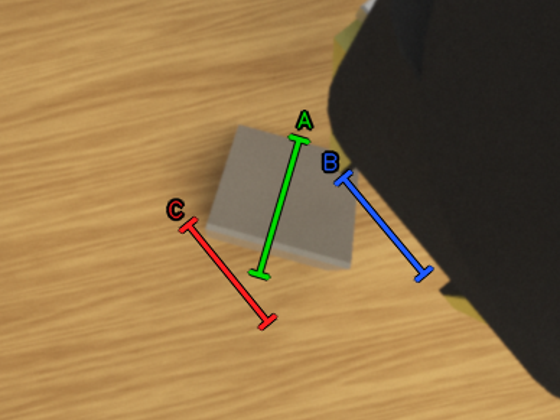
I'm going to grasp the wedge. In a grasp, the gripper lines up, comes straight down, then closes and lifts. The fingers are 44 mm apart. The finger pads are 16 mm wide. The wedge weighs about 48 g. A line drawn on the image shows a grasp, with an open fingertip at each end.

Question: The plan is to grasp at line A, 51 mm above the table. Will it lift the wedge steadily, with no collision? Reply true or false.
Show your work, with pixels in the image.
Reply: Open fingertips: (259, 274) and (299, 139)
Way in: clear.
Between the pads: nothing. They close 5 mm short of it.
Answer: false
